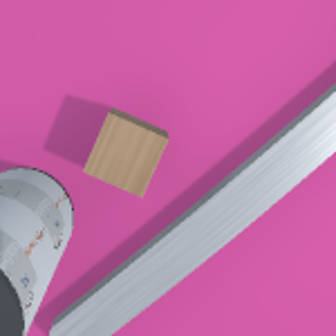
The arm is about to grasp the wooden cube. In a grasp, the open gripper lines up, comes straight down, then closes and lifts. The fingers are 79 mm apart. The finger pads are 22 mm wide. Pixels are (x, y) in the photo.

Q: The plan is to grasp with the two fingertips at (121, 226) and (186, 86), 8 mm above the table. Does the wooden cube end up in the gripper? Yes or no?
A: Yes
